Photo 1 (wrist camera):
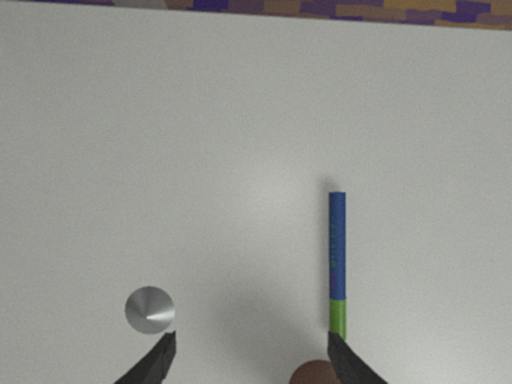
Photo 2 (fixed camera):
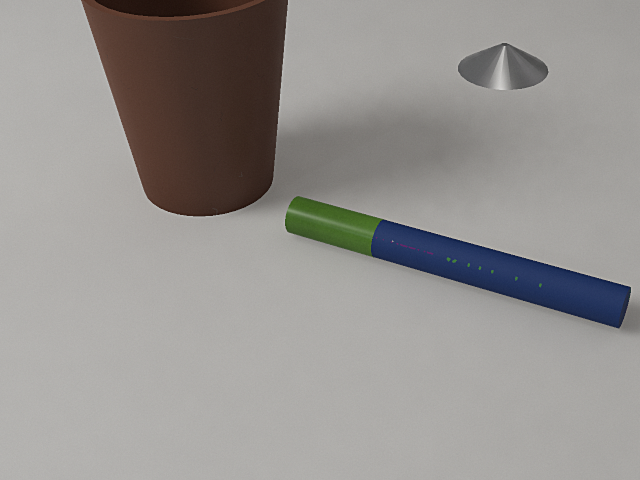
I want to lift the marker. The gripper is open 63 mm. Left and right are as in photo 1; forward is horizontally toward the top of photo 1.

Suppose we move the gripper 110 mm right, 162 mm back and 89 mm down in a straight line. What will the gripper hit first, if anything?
Nothing
